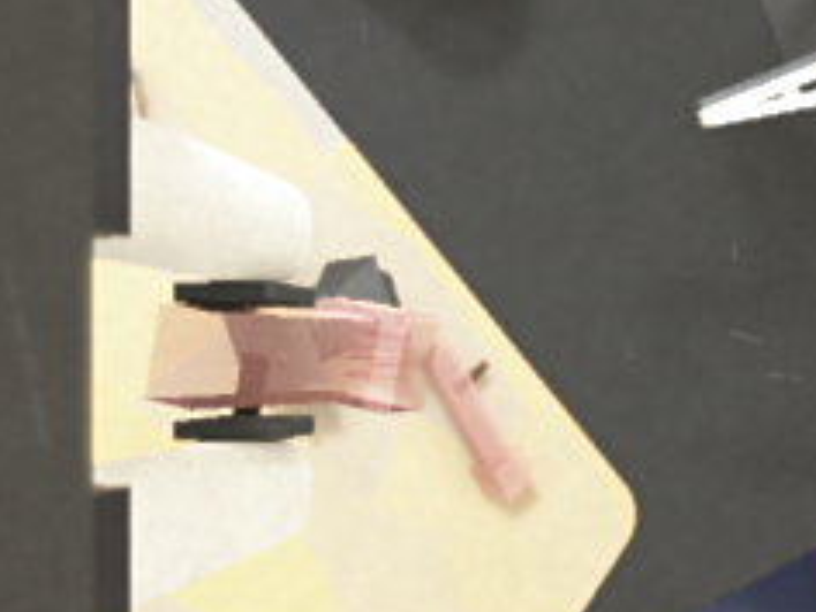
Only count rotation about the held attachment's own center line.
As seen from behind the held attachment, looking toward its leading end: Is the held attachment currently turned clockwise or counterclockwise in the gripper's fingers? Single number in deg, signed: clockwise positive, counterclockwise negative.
12

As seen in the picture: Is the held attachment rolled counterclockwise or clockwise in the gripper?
Clockwise

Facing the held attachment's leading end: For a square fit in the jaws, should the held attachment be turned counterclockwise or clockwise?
Clockwise

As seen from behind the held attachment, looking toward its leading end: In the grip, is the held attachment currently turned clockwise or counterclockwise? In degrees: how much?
12 deg clockwise
